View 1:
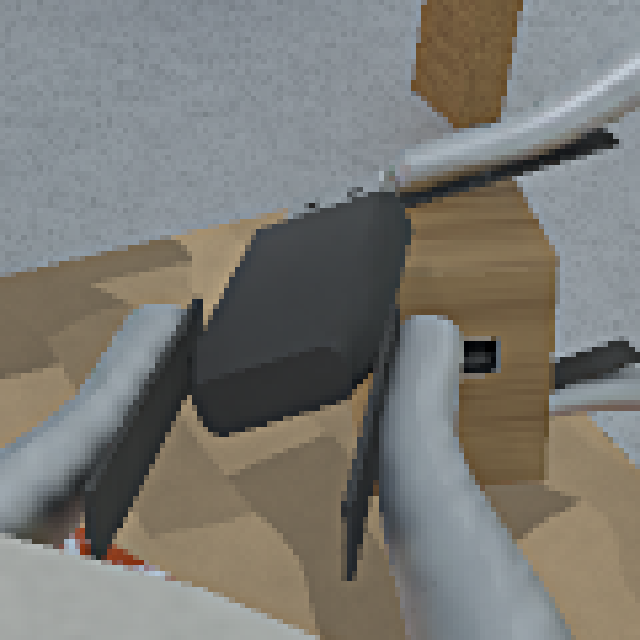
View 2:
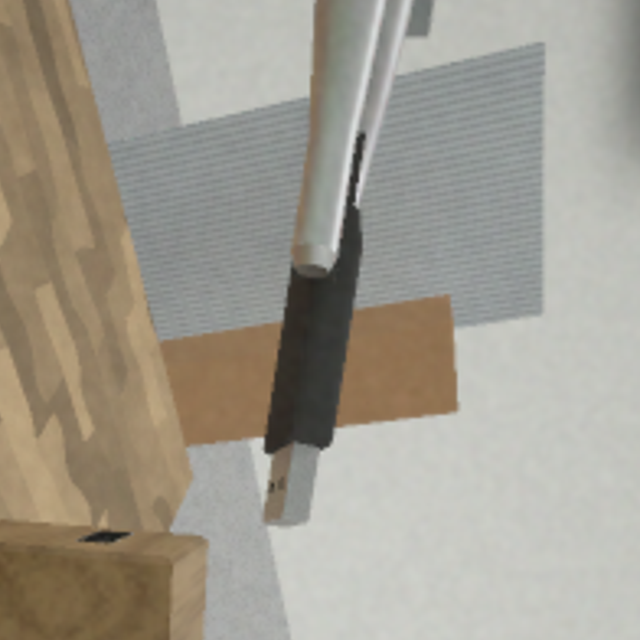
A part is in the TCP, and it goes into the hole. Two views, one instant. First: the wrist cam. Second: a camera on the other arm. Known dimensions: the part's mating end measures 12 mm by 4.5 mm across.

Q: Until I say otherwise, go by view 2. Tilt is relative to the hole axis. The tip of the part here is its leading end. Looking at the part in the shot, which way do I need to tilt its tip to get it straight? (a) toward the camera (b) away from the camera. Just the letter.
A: b

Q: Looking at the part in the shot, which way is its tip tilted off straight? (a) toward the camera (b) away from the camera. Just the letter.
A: a

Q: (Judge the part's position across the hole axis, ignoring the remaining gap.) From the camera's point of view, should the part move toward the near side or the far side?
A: Toward the near side.

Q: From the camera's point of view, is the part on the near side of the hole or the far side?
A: The far side.

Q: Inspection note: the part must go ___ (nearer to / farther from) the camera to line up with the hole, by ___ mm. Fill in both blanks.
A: Nearer to, 9 mm

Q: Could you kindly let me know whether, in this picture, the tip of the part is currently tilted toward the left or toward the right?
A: The tip is tilted toward the left.

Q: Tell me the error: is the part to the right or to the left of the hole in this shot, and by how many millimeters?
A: To the right, 27 millimeters

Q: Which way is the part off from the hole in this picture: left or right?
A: right

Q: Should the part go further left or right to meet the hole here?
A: left
